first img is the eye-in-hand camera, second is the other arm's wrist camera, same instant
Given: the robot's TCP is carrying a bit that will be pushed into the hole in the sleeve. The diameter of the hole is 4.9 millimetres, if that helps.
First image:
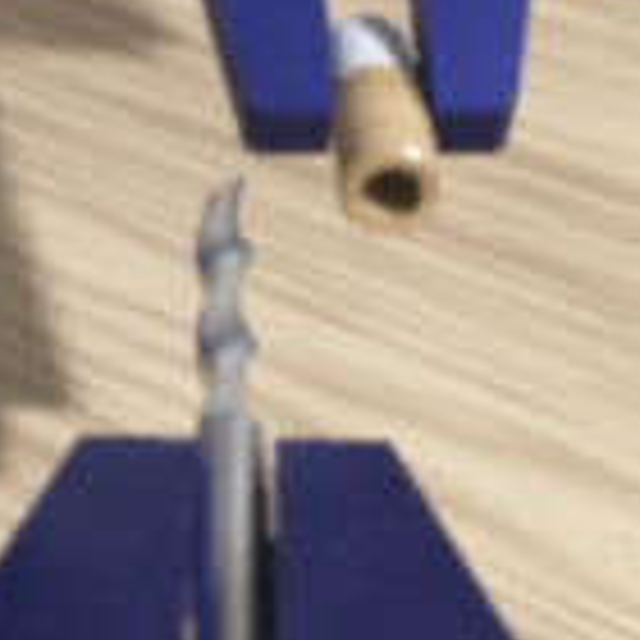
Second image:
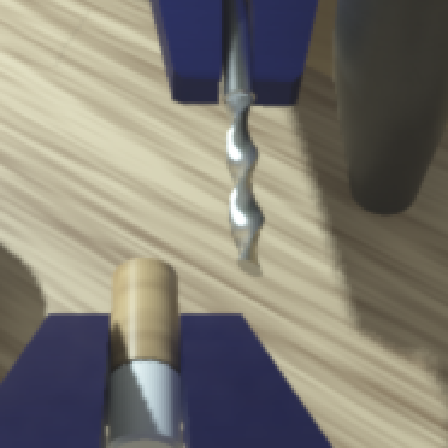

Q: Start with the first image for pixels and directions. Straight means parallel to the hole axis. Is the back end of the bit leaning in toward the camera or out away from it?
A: toward
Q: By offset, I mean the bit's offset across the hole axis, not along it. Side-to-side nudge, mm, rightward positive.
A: 12.6 mm
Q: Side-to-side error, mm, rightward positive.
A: -12.6 mm
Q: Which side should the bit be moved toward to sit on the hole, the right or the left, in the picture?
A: right
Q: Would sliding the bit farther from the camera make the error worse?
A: No
